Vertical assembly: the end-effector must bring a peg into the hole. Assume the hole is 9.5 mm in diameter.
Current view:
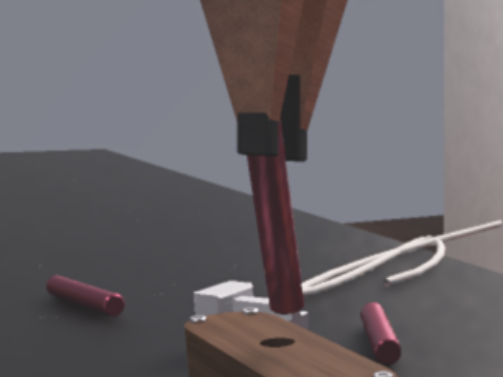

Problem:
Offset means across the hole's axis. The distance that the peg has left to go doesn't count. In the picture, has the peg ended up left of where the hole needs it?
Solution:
No

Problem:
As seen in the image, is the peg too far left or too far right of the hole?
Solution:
Too far right

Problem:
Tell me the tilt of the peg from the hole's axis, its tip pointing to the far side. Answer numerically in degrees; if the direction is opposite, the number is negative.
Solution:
11

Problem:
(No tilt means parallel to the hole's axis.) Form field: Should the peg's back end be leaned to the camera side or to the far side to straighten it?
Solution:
The back end should be leaned 11° to the far side.

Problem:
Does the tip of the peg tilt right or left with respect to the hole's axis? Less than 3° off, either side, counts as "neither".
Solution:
right

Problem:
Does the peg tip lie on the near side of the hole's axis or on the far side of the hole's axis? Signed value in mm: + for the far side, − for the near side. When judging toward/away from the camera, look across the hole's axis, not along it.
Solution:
-1.3

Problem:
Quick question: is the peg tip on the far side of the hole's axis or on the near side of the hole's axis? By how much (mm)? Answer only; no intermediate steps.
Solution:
near side, 1.3 mm

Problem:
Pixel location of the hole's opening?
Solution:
(277, 342)

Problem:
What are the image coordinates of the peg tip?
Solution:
(287, 308)

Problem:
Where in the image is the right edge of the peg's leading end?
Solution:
(302, 306)

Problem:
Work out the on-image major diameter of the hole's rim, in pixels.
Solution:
36 px

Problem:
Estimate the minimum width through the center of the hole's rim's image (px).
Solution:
10 px

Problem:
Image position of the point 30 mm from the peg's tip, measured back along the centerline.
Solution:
(271, 197)

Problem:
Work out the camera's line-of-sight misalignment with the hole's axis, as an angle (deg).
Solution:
74°

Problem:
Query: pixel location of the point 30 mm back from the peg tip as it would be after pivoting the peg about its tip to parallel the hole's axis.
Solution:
(281, 192)
